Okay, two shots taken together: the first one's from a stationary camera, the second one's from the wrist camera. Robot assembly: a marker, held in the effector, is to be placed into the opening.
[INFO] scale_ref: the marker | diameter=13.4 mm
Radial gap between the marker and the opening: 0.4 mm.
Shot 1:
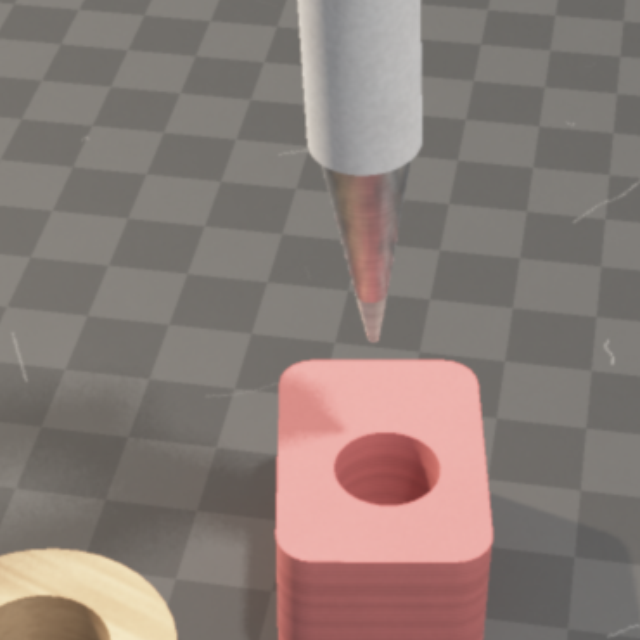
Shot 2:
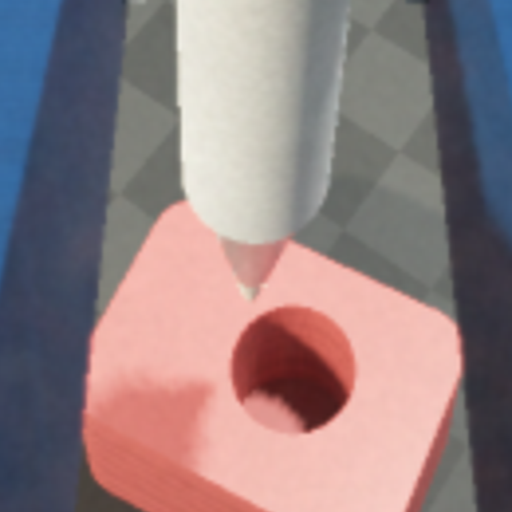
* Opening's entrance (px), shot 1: (387, 468)
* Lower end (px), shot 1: (373, 338)
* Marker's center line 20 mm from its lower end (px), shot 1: (368, 217)
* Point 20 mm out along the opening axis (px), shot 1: (391, 354)
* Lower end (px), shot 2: (250, 295)
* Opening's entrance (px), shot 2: (293, 368)
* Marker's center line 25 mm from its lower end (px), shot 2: (254, 199)
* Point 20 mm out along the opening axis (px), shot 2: (295, 291)
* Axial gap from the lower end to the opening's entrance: 19.1 mm
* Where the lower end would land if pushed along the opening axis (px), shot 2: (251, 368)
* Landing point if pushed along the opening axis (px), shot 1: (370, 446)
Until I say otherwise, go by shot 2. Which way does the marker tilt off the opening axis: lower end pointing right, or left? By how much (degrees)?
1 degree left
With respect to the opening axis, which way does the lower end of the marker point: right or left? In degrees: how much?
1 degree left
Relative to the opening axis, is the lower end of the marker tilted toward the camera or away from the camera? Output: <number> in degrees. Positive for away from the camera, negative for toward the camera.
4
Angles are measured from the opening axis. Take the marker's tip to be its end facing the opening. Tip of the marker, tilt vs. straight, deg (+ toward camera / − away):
-4°
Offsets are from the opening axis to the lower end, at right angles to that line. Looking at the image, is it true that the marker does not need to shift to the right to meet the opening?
No
